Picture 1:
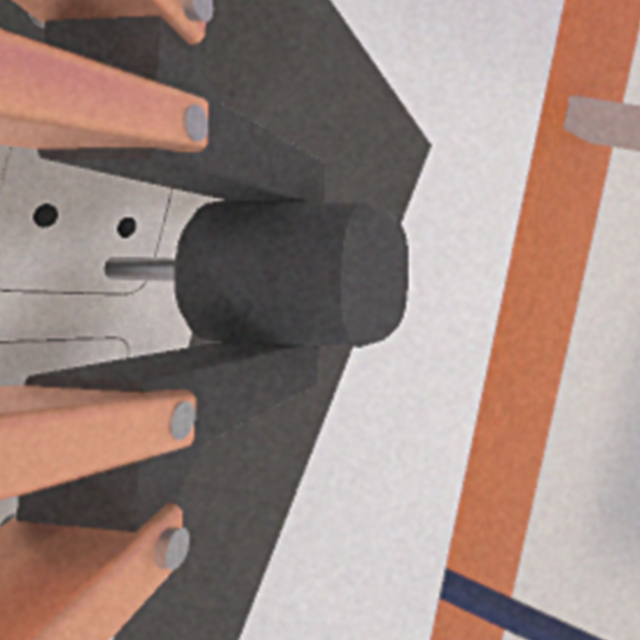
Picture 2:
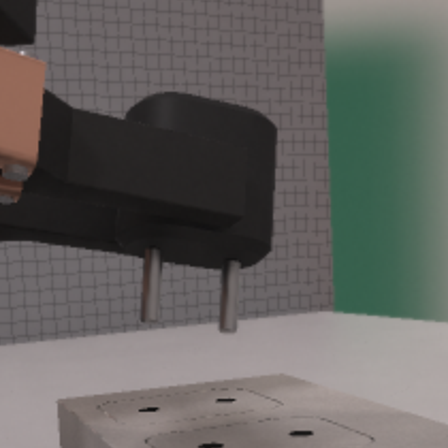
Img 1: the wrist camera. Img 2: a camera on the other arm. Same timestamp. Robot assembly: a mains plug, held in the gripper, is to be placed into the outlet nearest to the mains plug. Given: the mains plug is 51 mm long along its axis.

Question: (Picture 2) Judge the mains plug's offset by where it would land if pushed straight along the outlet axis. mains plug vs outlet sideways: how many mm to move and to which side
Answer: 1.2 mm, left
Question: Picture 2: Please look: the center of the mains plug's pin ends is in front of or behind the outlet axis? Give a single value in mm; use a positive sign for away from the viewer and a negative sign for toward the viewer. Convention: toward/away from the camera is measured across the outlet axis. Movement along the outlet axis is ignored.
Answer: -5.5
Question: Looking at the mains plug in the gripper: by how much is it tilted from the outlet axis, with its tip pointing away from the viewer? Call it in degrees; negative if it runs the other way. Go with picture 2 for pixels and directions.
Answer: -16.1
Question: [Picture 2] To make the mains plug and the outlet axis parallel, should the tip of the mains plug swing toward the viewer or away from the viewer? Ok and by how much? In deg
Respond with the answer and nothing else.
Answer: 16.1 degrees away
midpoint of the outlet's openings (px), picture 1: (88, 222)
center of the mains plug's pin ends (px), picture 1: (144, 268)
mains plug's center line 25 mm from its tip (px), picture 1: (260, 271)
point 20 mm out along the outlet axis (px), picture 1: (157, 243)
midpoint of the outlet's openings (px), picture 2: (188, 405)
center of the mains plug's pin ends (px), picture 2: (189, 327)
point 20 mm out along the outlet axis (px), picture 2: (183, 320)
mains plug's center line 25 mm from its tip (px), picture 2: (195, 221)
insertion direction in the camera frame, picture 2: [0.05, 0.99, 0.12]
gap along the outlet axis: 18.8 mm
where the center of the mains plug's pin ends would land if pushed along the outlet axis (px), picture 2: (193, 409)
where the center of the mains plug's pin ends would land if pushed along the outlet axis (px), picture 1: (79, 247)
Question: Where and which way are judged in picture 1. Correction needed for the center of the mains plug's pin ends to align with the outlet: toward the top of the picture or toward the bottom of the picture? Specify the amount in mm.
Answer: 5.7 mm up
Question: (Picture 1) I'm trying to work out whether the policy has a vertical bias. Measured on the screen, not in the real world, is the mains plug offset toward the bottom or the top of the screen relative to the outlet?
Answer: Bottom
